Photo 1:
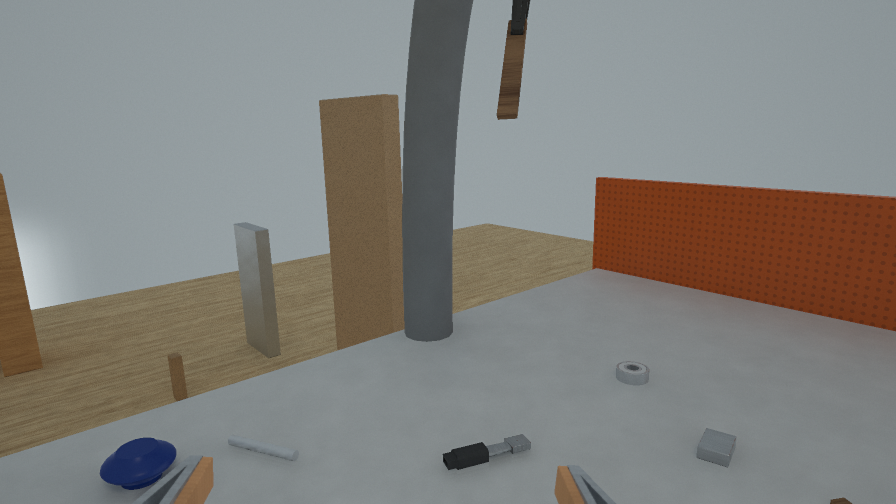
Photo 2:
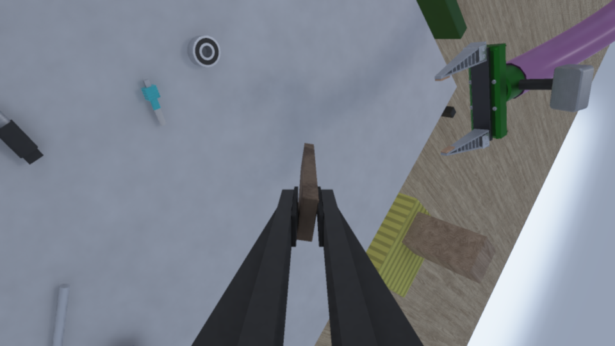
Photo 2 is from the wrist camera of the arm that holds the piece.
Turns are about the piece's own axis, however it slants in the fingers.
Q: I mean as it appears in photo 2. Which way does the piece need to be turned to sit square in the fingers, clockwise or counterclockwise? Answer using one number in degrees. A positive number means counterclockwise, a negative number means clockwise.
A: 8

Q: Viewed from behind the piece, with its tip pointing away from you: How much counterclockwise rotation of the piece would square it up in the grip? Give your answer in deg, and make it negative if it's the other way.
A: 8

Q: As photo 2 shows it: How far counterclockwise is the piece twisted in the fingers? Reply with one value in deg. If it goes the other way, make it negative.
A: -8

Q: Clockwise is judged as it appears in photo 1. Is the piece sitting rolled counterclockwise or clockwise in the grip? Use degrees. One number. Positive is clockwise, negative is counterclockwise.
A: -8
